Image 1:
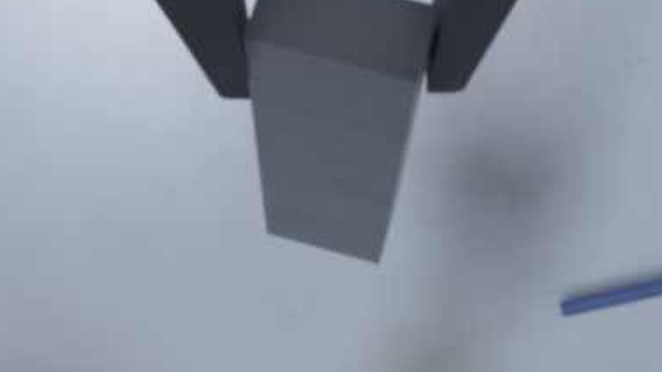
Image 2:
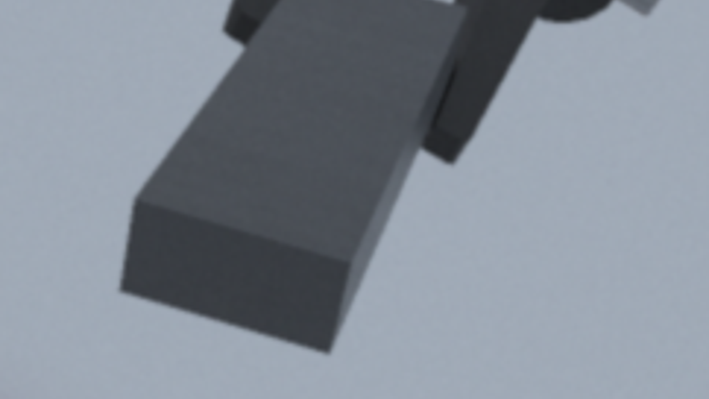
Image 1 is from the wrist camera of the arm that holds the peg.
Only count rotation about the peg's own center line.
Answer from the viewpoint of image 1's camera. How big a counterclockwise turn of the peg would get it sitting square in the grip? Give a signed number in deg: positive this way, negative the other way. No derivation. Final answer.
17

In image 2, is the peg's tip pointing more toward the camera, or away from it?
toward

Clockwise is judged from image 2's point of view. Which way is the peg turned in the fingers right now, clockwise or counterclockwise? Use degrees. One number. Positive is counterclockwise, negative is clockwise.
17

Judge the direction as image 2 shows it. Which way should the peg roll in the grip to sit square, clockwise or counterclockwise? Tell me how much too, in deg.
17° clockwise
